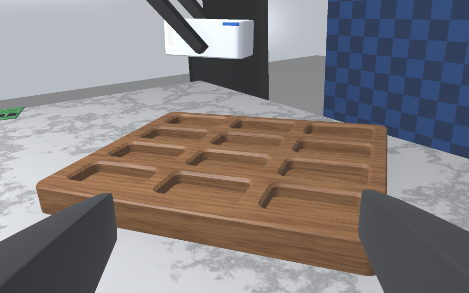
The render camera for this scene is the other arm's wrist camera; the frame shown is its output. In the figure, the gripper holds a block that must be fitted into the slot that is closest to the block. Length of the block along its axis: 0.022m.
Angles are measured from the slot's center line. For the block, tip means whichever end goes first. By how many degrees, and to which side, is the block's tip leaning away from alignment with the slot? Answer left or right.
3 degrees, left
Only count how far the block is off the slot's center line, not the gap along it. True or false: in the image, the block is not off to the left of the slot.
False
